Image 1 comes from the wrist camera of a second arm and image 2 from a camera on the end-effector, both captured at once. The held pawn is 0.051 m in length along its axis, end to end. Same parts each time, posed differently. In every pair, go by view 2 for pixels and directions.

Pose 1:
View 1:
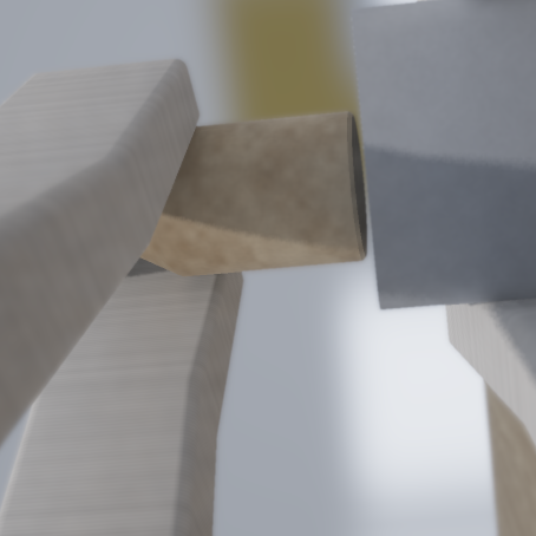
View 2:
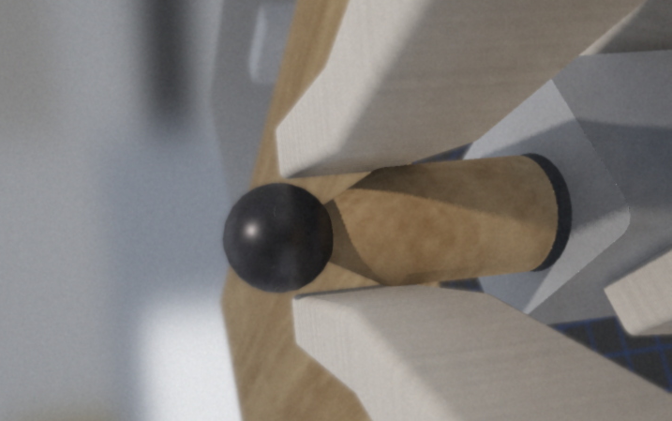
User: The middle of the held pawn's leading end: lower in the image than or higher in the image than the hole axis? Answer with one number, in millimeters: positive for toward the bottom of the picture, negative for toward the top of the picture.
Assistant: 0.0

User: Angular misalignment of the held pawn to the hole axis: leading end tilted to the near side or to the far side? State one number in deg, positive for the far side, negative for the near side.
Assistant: 0.0

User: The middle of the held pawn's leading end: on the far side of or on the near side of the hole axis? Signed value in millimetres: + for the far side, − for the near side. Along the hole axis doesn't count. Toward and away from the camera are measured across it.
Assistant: 0.0
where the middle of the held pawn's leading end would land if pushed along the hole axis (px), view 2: (528, 213)
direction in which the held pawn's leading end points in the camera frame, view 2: [0.99, -0.10, 0.13]

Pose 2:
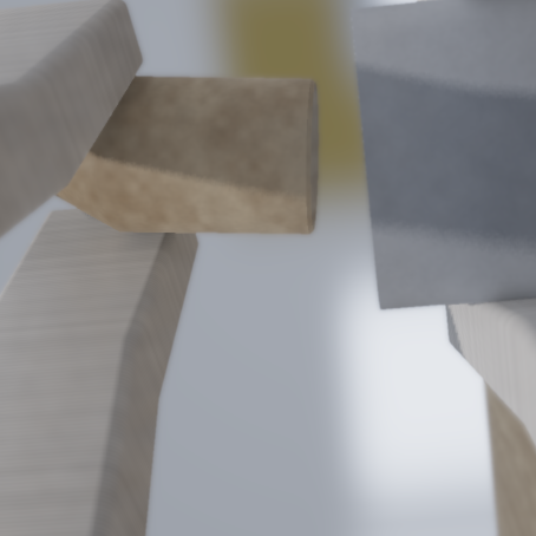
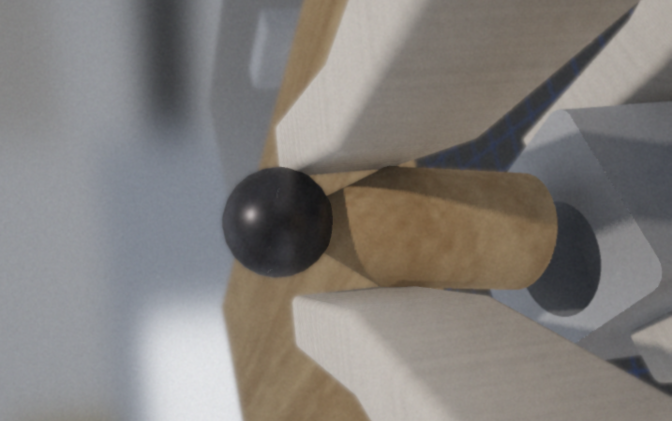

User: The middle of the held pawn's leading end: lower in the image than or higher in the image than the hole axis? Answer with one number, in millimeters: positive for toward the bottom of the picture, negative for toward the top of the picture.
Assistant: -5.3

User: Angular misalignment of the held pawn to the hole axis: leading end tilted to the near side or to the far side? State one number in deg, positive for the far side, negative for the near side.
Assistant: 0.6

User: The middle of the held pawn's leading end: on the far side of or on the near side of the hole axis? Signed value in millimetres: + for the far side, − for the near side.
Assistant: -0.9
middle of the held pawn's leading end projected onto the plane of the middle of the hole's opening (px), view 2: (555, 227)
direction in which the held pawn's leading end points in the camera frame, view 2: [0.99, 0.03, 0.14]
